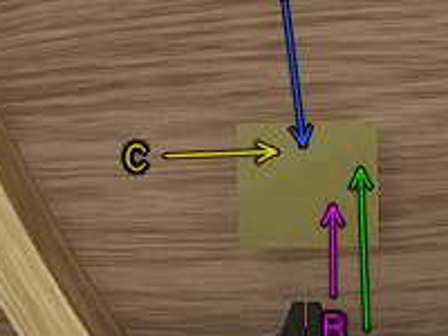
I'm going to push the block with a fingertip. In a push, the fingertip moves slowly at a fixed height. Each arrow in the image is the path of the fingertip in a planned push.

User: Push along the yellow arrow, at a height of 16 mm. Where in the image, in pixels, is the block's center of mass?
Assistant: [308, 182]

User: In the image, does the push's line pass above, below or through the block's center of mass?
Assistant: Above it

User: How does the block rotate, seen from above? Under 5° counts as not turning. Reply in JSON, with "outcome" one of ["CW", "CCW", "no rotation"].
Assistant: {"outcome": "CW"}
